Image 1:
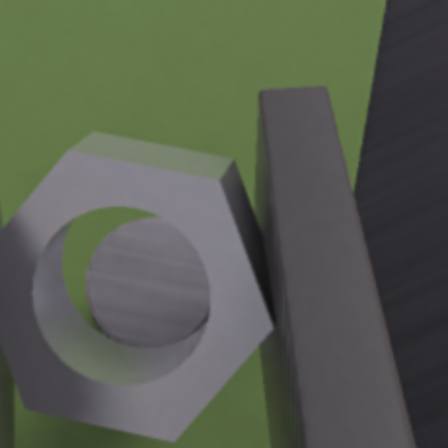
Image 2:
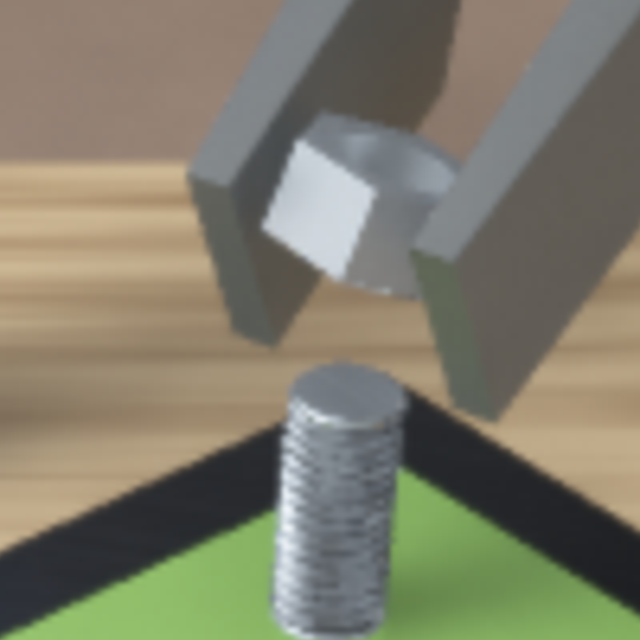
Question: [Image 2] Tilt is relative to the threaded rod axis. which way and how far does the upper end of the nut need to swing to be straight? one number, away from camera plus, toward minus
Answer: -12°
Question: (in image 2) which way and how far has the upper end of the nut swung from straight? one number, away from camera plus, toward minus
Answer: +12°
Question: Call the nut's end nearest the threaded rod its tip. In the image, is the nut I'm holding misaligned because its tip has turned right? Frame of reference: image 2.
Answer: No
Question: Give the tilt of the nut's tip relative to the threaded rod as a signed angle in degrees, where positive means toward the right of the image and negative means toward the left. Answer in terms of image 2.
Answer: -16°
